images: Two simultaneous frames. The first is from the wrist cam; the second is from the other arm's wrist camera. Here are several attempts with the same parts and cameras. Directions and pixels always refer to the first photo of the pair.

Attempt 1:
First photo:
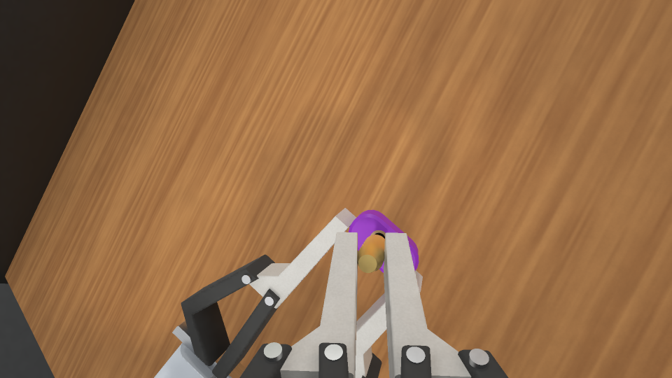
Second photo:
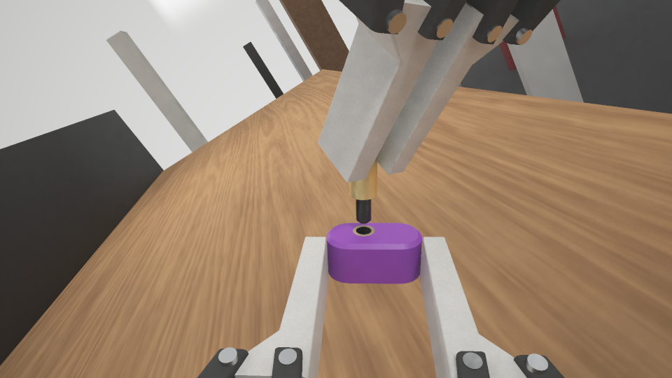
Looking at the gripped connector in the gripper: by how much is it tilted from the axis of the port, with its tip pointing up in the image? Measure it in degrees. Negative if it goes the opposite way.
0

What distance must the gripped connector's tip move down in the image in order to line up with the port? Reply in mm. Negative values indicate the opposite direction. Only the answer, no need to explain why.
0.0

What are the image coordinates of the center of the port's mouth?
(379, 239)

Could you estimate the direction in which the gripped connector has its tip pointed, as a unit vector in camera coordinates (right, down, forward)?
[0.19, -0.08, 0.98]

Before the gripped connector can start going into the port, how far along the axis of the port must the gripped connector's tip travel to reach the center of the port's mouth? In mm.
4.0 mm

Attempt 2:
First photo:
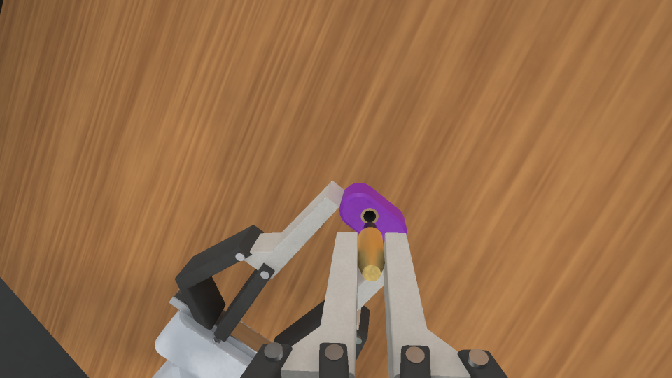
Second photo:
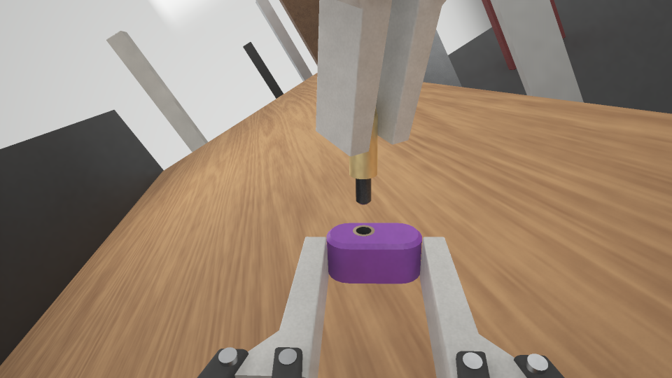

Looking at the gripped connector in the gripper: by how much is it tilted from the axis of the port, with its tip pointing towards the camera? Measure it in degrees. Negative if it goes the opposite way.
0

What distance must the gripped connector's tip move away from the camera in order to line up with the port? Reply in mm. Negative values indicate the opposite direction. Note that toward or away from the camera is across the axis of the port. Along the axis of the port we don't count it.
0.0

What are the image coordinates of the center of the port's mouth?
(369, 216)

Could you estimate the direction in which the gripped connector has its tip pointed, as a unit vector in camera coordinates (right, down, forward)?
[0.06, -0.33, 0.94]

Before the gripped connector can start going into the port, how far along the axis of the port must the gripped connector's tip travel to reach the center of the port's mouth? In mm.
11.7 mm

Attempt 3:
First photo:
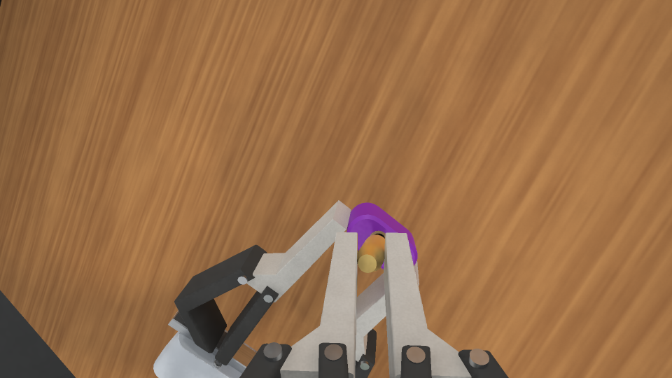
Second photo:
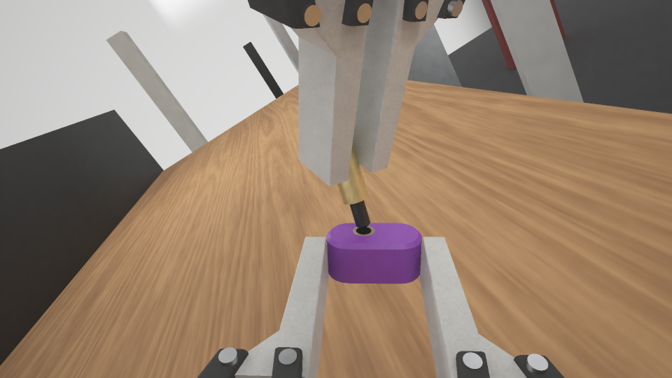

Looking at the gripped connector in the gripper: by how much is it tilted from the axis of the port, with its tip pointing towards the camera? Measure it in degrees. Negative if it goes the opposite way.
-15

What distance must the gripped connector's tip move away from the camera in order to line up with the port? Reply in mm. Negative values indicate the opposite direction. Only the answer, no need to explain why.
0.0

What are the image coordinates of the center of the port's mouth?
(378, 239)

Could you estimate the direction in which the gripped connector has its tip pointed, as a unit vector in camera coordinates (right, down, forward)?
[0.20, -0.08, 0.98]

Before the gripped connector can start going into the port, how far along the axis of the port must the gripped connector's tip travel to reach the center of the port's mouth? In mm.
2.0 mm

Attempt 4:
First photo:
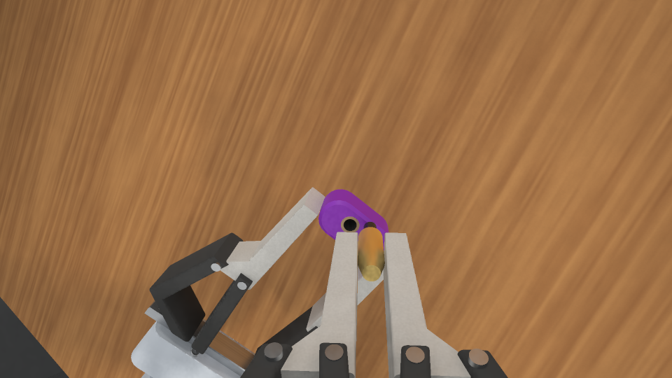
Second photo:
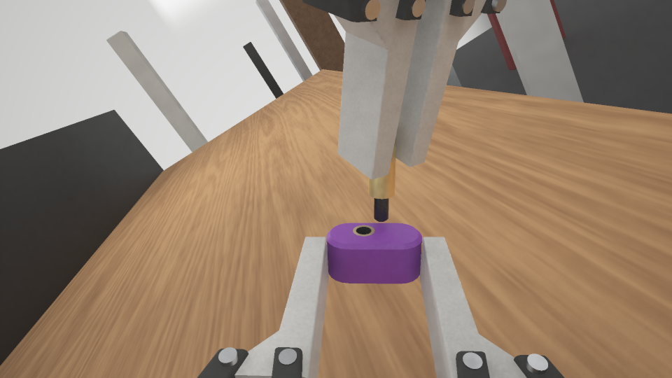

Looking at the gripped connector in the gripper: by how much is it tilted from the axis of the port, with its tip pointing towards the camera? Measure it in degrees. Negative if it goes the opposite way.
0

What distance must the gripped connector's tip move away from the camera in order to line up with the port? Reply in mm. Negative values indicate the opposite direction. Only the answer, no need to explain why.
0.2

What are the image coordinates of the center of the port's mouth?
(350, 225)

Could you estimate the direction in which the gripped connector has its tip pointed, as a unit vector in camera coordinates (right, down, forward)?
[0.06, -0.33, 0.94]

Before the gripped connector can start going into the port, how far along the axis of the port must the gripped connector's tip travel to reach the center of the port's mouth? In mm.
1.6 mm
